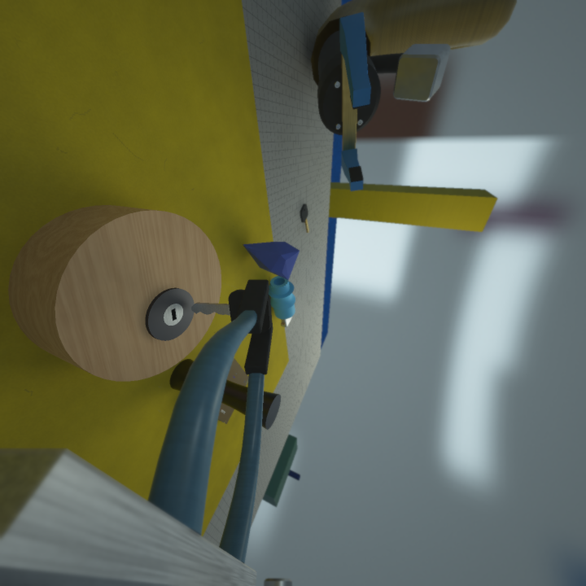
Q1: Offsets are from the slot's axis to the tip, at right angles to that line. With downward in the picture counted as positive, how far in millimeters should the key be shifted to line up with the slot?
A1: +6.6 mm
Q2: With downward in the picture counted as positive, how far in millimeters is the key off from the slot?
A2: -6.6 mm
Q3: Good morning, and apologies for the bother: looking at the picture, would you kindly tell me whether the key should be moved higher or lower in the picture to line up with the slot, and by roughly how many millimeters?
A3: Lower, by 6.6 mm
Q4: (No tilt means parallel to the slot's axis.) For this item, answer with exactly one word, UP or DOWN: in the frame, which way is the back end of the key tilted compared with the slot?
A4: UP
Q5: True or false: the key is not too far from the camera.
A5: False
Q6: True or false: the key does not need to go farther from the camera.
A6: True
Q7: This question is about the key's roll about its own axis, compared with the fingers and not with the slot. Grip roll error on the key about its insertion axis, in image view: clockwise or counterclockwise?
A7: clockwise
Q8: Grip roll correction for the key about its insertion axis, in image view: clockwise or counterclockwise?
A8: counterclockwise
